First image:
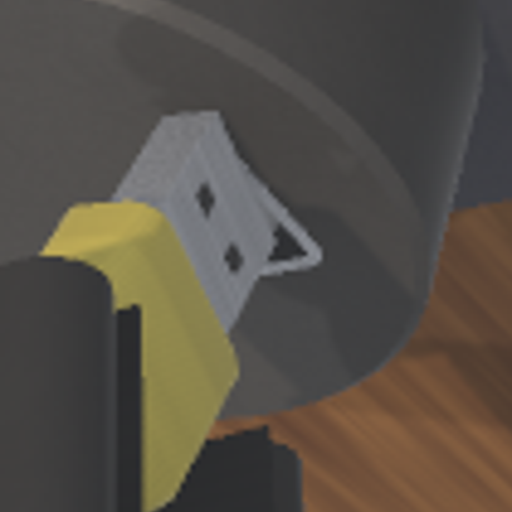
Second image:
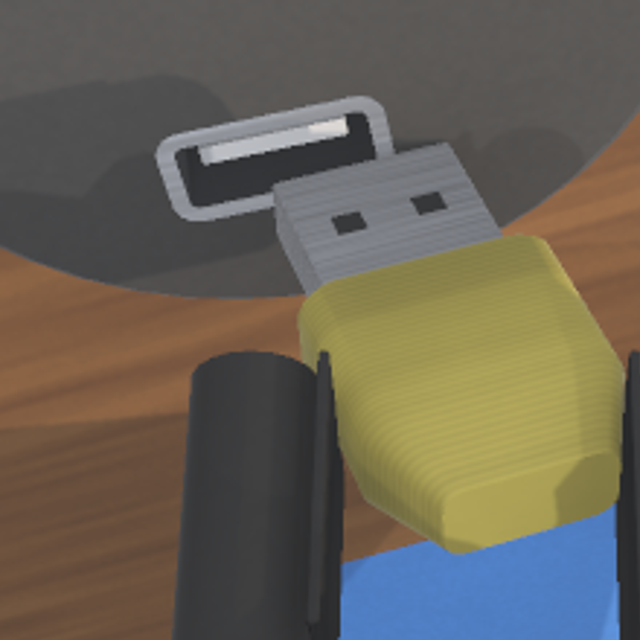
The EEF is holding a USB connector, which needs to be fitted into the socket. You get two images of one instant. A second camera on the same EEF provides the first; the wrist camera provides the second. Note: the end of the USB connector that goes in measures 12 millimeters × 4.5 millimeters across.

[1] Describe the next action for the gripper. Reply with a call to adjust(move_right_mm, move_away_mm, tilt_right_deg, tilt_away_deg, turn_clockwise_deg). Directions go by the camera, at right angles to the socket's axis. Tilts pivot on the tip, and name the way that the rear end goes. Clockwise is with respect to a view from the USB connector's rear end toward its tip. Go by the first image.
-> adjust(1.7, 5.3, 9, 9, -8)
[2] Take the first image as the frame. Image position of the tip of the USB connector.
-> [221, 179]
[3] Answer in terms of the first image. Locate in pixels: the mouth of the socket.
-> [236, 211]
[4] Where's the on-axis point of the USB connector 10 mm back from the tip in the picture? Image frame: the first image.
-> [167, 272]
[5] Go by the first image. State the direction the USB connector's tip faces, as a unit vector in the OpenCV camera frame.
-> [0.40, -0.72, 0.57]
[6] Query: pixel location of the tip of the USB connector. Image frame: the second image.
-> [362, 187]
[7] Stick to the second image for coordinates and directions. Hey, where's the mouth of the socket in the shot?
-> [277, 160]
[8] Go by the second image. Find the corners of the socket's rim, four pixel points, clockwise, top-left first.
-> [172, 150], [365, 109], [380, 169], [192, 209]
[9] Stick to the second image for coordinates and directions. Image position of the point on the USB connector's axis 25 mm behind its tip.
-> [500, 444]
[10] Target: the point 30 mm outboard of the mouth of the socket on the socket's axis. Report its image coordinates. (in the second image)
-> [320, 508]
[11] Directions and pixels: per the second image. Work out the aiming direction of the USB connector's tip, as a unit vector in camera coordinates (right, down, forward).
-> [-0.35, -0.68, 0.64]
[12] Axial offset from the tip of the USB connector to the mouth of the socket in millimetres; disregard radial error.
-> 1 mm
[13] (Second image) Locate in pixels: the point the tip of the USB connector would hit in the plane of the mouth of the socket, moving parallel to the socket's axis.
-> [359, 173]
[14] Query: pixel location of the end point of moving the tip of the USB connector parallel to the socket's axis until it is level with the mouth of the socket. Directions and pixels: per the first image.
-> [226, 163]
